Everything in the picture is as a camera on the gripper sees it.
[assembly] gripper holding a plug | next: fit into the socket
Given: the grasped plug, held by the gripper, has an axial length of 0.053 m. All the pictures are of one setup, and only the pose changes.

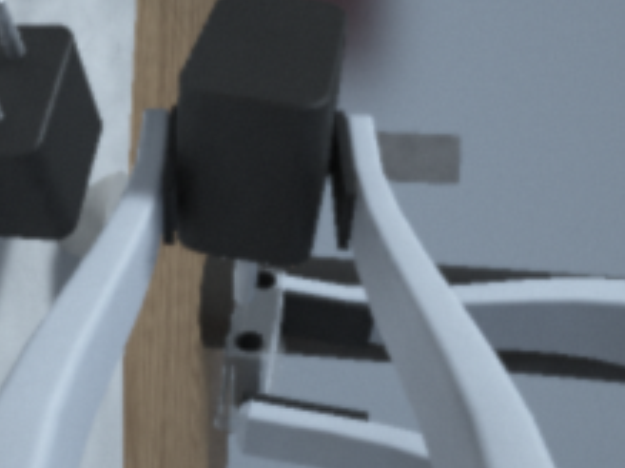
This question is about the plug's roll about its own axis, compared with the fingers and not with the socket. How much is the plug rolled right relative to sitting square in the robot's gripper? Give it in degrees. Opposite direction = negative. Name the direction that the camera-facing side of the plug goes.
-10.6

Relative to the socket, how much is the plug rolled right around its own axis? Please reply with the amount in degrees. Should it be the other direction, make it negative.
-1.5

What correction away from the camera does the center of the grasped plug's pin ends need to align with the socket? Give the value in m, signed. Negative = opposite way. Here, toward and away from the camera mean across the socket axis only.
-0.0049
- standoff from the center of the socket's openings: 0.0074 m

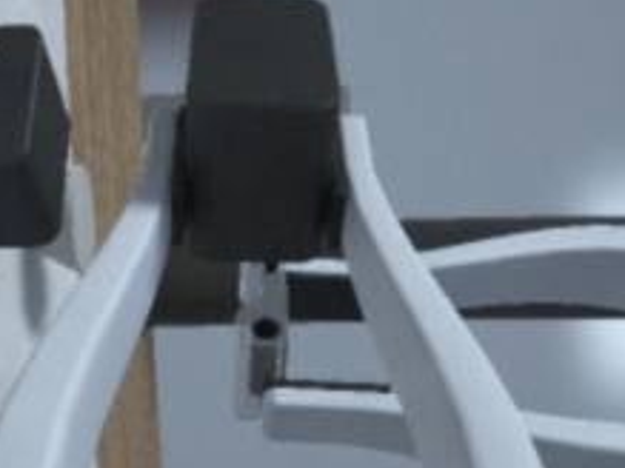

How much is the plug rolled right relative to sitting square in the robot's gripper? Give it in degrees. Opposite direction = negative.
0.0

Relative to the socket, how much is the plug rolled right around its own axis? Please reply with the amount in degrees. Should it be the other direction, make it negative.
0.0

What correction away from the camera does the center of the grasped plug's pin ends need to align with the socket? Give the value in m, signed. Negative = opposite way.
-0.0044
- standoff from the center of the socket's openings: 0.0043 m

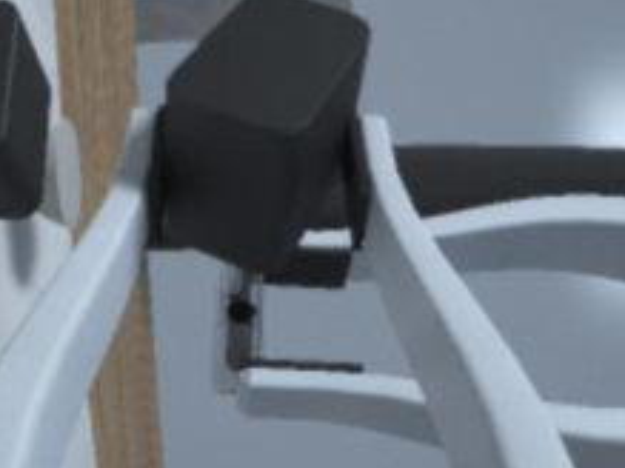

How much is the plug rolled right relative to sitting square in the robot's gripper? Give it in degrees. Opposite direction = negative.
-25.5

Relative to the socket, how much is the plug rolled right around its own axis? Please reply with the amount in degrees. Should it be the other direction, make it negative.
-25.5

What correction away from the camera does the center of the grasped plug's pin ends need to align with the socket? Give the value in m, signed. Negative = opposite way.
-0.0028
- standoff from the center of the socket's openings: 0.0027 m

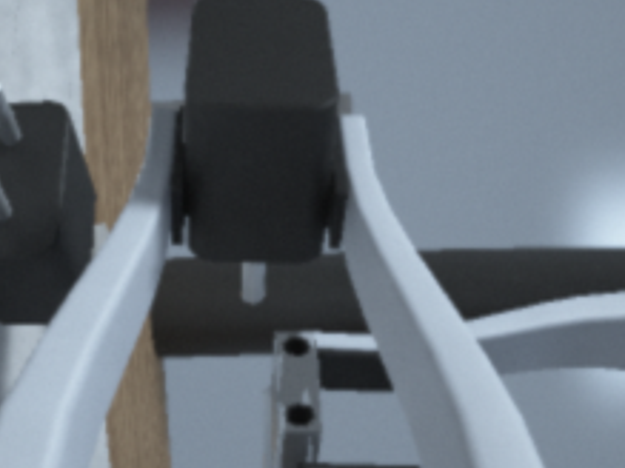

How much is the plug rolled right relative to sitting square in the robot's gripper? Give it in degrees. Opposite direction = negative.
0.1

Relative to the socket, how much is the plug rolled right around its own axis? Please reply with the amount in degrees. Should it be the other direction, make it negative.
0.1

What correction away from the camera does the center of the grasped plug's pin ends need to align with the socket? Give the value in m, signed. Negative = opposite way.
-0.0154
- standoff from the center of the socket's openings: 0.0173 m
